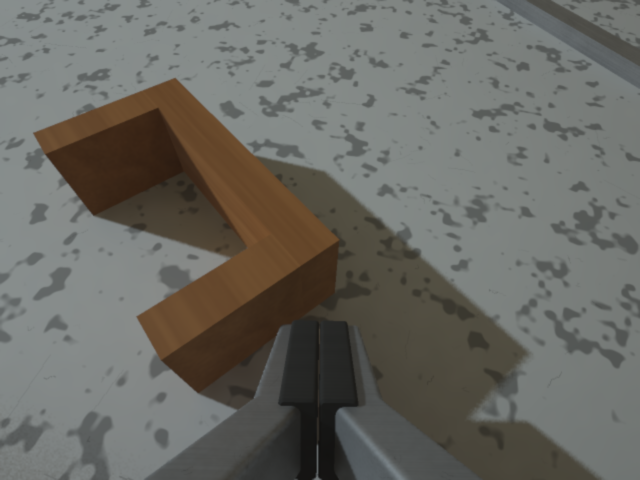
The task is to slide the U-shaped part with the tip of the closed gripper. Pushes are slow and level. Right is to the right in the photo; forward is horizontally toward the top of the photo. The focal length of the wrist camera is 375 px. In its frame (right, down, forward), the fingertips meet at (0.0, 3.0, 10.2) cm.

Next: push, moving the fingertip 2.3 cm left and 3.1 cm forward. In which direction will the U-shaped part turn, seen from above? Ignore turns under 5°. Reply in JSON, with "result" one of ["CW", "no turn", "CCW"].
{"result": "no turn"}
